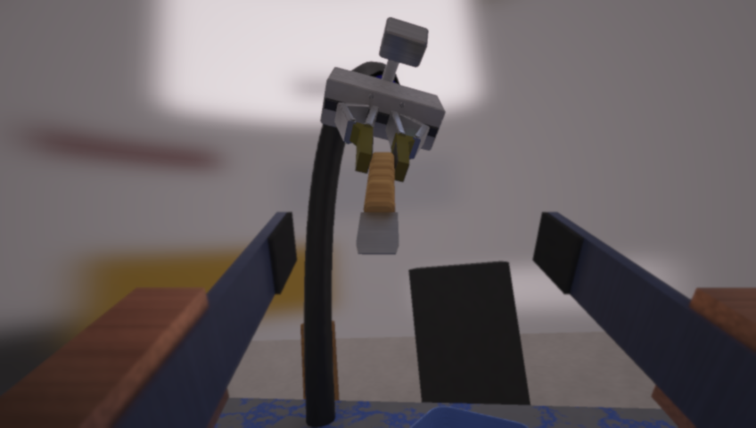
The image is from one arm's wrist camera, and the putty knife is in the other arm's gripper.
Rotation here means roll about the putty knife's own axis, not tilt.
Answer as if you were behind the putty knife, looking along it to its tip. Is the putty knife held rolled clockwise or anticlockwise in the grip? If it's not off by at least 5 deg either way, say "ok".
clockwise
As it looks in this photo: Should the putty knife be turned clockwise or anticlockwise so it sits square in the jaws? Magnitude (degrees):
clockwise, 16 deg
